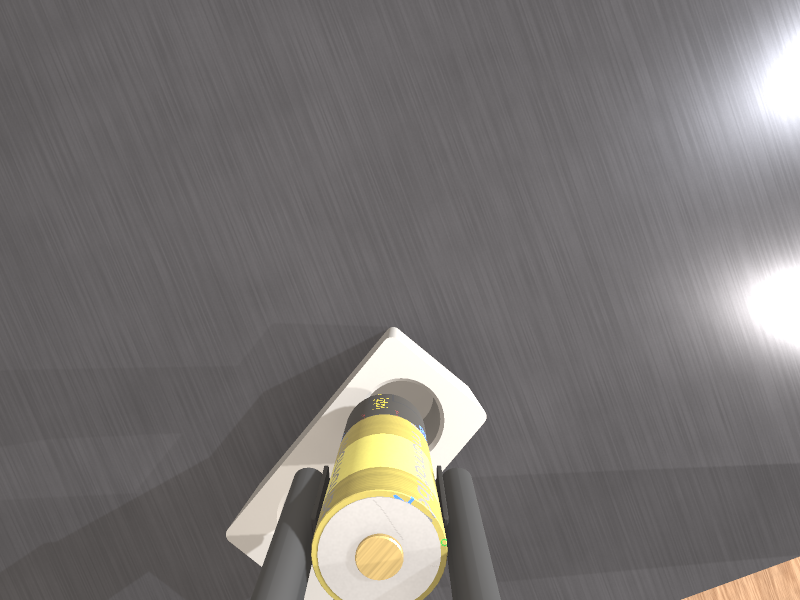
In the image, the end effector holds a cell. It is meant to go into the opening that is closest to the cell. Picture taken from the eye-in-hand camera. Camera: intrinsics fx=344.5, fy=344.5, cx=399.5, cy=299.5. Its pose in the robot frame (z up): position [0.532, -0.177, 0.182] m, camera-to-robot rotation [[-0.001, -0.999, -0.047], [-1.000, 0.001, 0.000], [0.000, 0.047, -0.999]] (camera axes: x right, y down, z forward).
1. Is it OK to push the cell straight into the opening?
Not yet. Swing the cell's back end 3° to the near side, pivoting on its tip. Move the cell 7 mm right and 2 mm to the near side. Then push it straight in.

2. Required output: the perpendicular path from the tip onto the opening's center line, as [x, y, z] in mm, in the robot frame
[2.0, -6.7, 0.0]

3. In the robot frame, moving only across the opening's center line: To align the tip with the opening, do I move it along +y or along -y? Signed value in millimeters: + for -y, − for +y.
7

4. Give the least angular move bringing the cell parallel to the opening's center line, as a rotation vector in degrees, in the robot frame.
[-1, 3, 0]

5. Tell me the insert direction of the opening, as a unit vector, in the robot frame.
[0.00, 0.00, -1.00]
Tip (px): [385, 431]
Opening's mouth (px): [401, 420]
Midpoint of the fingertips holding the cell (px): [383, 485]
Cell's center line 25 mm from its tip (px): [383, 466]
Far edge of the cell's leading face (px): [383, 468]
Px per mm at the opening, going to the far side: 2.3
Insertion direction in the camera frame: [0.00, -0.05, 1.00]
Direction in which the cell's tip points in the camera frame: [-0.02, -0.11, 0.99]
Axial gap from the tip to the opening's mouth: 7 mm
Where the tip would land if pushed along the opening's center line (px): [385, 425]
